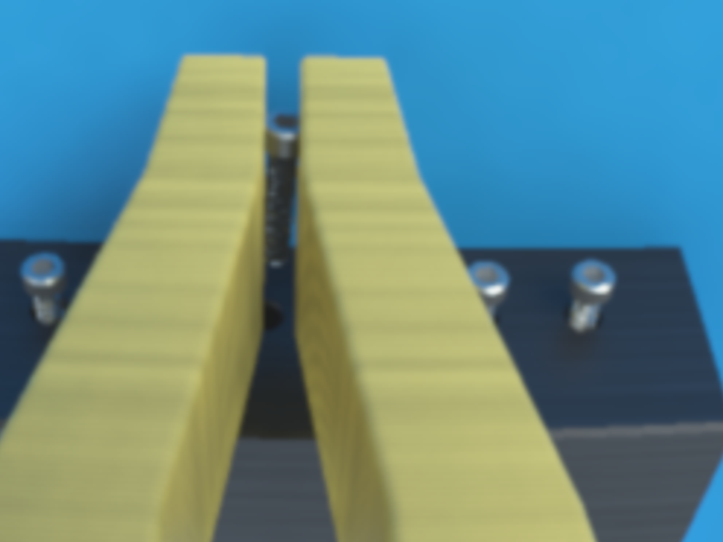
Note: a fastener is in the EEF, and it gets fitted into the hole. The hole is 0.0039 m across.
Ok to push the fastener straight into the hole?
Not yet. Swing the fastener's tail end 3.2 degrees to the left and 4.7 degrees nearer to the camera, pivoting on its tip. Shift the fastener 1 mm to the left and 2 mm further from the camera. Then guide it straight in.
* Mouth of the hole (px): (264, 315)
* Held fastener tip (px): (274, 254)
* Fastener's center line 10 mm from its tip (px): (281, 175)
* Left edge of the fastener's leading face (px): (259, 254)
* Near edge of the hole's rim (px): (264, 329)
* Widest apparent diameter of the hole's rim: 36 px
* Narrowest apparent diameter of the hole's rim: 26 px
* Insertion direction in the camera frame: [0.00, 0.81, 0.59]
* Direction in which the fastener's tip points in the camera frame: [-0.06, 0.85, 0.52]
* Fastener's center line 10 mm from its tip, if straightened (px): (275, 181)
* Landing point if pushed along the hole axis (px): (273, 332)
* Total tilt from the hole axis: 5.7 degrees
